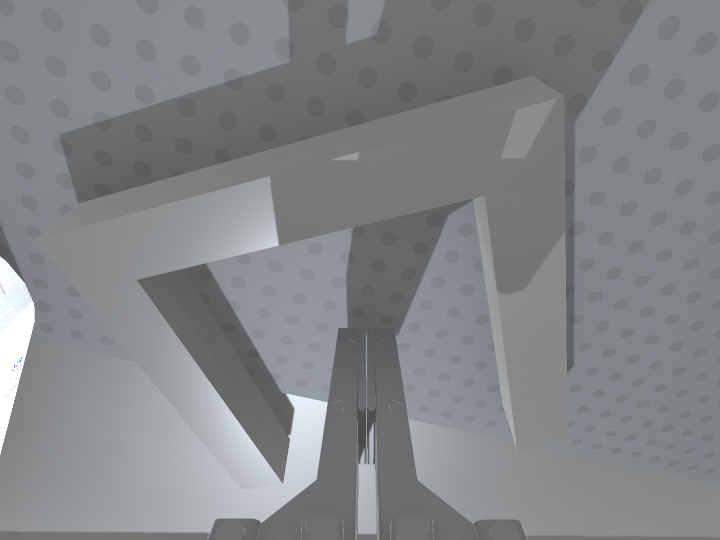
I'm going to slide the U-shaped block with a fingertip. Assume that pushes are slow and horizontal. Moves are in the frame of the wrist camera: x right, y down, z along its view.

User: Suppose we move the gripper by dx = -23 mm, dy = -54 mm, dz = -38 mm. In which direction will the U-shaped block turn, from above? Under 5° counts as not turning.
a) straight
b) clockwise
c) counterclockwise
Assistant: a

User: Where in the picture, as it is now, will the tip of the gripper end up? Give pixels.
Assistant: [250, 110]

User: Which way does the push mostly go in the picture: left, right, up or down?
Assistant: up
